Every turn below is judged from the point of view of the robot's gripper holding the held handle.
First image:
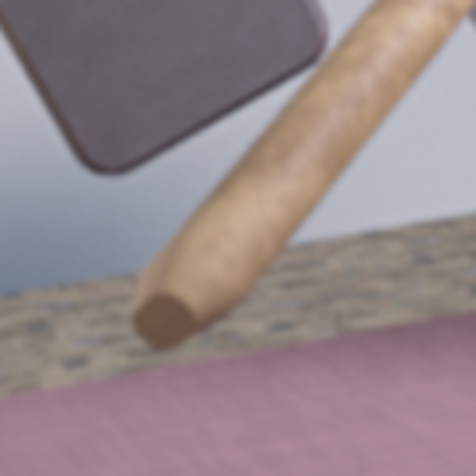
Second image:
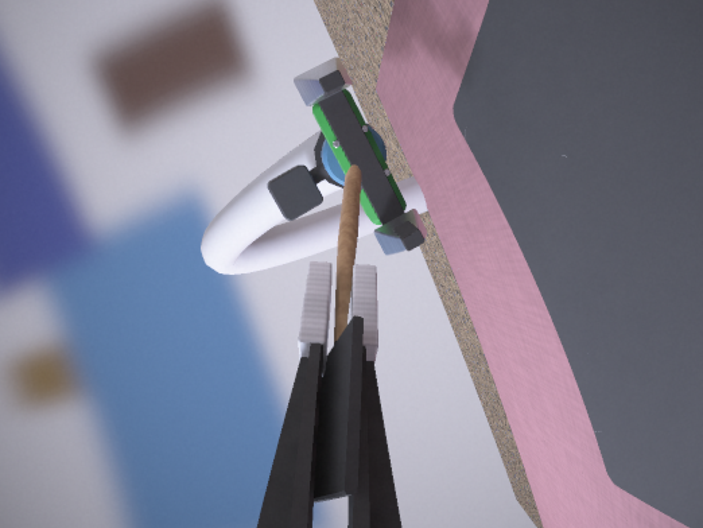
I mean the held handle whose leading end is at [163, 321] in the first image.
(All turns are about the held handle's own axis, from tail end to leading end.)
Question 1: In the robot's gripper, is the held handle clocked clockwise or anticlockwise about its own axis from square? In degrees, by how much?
15° clockwise

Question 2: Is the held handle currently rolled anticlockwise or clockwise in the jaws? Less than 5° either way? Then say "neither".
clockwise

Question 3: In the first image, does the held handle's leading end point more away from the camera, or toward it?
toward
